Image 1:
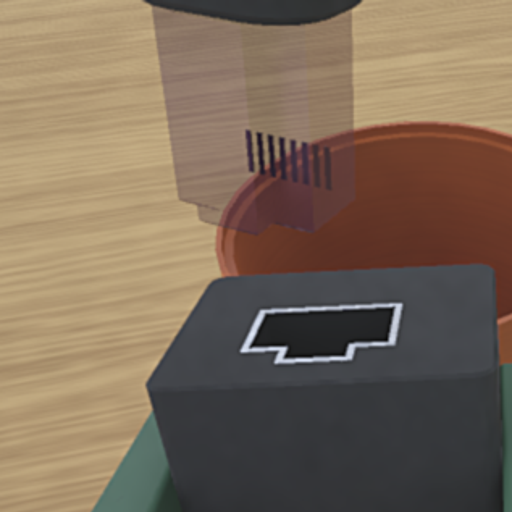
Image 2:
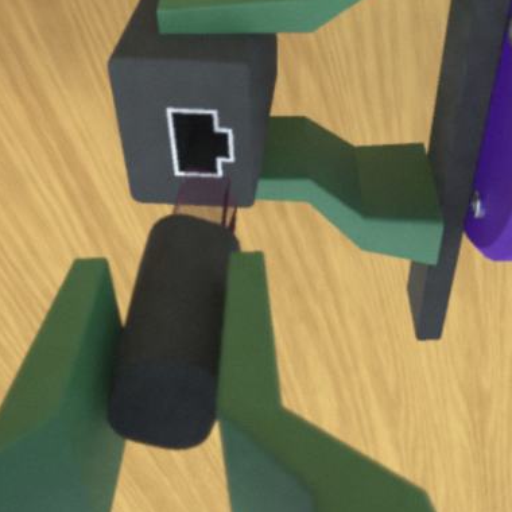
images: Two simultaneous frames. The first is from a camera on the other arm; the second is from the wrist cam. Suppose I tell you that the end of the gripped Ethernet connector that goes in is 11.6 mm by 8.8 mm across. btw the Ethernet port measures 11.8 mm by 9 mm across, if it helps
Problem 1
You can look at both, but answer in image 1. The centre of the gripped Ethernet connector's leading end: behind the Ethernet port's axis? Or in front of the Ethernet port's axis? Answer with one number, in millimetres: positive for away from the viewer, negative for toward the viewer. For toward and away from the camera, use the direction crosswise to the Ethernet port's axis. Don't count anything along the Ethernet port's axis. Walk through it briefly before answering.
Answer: Image 1: tip at (268,201), Ethernet port at (324,327)
Image 2: tip at (198,201), Ethernet port at (195,143)
Let g be the gap along the axis, d the offset away from image 1's camera, and s the offset to the right in image 1
s ≈ -2.7 mm
In image 1 it looks 10.2 mm out along the axis: 0.9 g + 0.44 d + 0.01 s = 10.2
In image 2 it looks 3.0 mm across the axis (right is positive): -0.84 d - 0.54 s = 3.0
Solving: g = 12.3 mm, d = -1.8 mm
=> -1.8

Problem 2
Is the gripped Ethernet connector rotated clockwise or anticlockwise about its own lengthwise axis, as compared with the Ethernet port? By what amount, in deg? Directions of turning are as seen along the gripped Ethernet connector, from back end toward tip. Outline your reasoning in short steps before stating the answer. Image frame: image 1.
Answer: Across its tip, its midline runs from (204,186) to (335,217)
Matched to the Ethernet port, that would run from (192,196) to (343,206)
So it's rolled about 20° clockwise
=> 20° clockwise

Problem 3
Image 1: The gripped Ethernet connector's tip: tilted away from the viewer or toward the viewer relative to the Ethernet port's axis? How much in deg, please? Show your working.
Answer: If it were straight, the gripped Ethernet connector would be seen about 72° from end-on
It's seen about 65° from end-on
Its back end leans 72 - 65 = 7° toward the viewer, so its tip points away from the viewer
=> 7° away

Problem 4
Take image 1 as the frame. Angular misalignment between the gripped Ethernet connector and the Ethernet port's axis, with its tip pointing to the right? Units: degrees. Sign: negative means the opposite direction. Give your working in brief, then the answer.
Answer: Tip at (268,201)
10 mm back along its center line: (258,71)
If it were straight, that would be at (243,68)
The difference has a component of 14.1 px to the right
At about 14.27 px/mm, that's 14.1 / 14.27 = 1.0 mm
Its back end leans asin(1.0 / 10) = 6° that way, so its tip points to the left
=> -6

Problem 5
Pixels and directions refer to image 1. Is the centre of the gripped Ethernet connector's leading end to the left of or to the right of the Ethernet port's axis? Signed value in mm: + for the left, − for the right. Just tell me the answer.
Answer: 2.7

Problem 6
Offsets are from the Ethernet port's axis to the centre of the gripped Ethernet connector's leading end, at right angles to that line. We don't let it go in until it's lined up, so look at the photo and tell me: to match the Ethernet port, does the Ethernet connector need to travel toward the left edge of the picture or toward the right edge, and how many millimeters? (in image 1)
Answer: Toward the right edge, 2.7 mm
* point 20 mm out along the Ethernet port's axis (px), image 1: (286,91)
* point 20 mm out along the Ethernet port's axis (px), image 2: (172,222)
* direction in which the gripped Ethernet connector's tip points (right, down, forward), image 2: [-0.02, -0.59, 0.81]
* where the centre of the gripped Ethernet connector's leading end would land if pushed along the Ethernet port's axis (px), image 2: (211,155)
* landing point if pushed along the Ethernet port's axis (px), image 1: (294,341)
